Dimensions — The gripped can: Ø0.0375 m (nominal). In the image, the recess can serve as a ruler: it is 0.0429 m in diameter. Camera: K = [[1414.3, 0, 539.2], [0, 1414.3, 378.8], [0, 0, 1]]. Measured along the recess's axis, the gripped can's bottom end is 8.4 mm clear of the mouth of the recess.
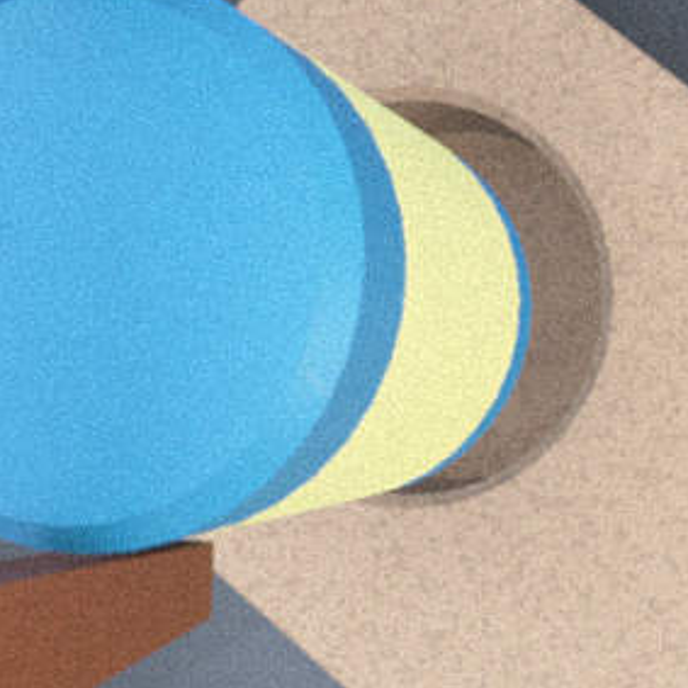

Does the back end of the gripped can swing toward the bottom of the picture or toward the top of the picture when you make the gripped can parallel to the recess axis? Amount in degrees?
down, 1.2°

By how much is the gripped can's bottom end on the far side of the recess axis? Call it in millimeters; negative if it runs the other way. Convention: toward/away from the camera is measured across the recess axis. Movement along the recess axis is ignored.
2.3

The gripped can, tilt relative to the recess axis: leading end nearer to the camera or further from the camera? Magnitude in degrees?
further, 0.8°

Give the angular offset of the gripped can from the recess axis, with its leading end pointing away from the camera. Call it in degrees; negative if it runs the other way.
0.8

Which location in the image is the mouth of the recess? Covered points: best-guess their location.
(404, 297)

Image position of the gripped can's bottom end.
(355, 309)

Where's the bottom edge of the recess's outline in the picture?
(378, 493)

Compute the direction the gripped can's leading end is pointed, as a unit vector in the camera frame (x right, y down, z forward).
[0.19, 0.01, 0.98]

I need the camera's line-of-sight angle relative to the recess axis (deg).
17.4°

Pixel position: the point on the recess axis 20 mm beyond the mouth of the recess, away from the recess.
(340, 287)

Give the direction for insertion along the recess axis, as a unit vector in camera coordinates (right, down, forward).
[0.20, -0.01, 0.98]

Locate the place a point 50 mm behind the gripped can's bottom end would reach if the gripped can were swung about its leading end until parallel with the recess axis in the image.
(110, 281)

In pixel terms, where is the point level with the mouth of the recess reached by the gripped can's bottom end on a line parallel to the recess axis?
(381, 312)
